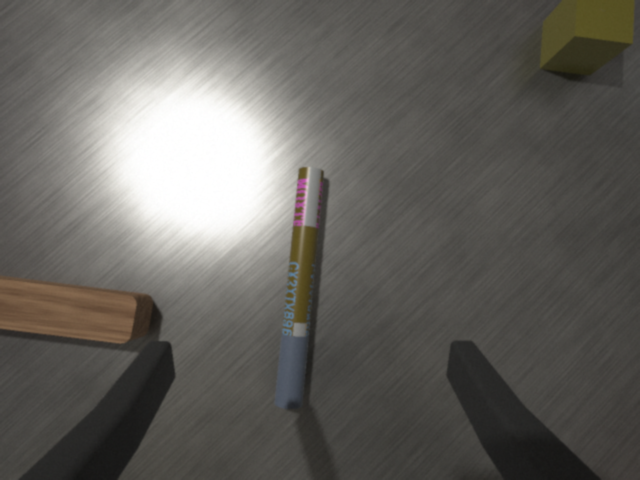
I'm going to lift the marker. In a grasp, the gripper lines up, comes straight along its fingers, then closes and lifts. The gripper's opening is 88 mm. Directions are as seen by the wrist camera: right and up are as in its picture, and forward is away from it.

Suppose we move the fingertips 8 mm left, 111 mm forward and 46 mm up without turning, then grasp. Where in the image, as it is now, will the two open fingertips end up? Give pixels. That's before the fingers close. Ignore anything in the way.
(229, 228) and (373, 228)

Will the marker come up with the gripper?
Yes.

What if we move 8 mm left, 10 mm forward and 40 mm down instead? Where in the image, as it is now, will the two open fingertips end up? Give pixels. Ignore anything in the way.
(161, 468) and (415, 466)

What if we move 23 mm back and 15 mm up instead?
(139, 331) and (478, 331)

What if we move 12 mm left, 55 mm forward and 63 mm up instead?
(194, 187) and (383, 188)
